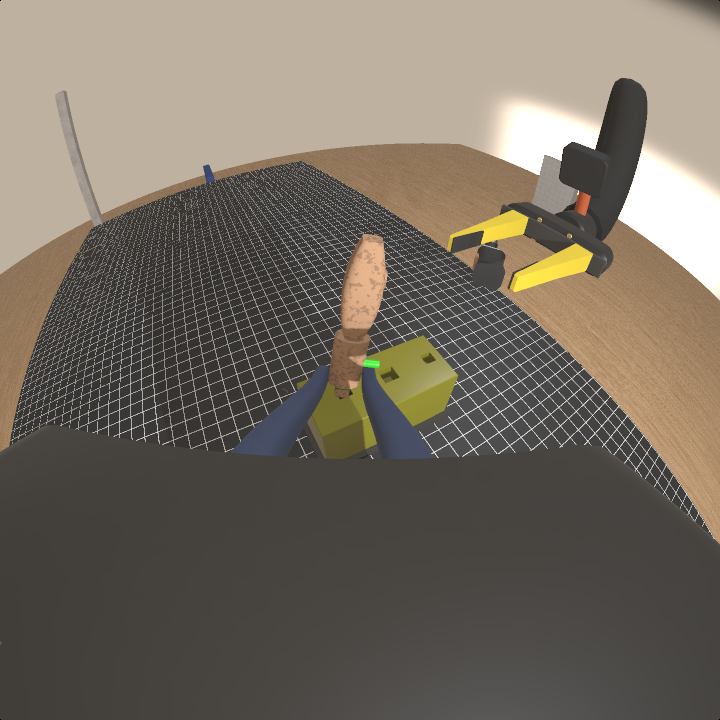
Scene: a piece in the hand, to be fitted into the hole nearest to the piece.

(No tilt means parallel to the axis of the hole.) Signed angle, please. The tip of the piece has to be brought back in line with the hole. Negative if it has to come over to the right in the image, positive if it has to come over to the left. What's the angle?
-10°
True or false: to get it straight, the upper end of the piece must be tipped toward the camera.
True
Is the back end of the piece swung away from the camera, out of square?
Yes
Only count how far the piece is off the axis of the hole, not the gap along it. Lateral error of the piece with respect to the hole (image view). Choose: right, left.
Left
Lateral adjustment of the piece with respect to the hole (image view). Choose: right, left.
Right
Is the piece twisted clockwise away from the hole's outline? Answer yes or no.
Yes
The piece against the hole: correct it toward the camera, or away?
away
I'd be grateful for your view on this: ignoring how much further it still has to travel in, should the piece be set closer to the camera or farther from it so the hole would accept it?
farther
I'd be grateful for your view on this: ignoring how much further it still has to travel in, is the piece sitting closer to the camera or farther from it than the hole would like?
closer
